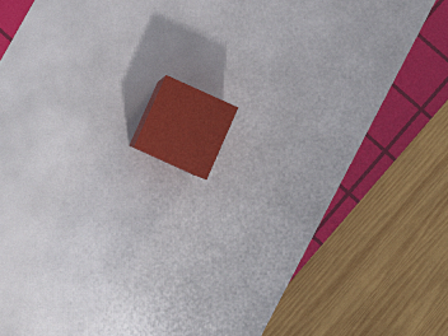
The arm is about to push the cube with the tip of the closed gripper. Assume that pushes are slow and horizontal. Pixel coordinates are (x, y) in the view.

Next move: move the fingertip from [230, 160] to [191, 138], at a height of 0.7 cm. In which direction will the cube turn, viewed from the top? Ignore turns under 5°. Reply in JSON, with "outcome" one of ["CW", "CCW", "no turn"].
{"outcome": "no turn"}
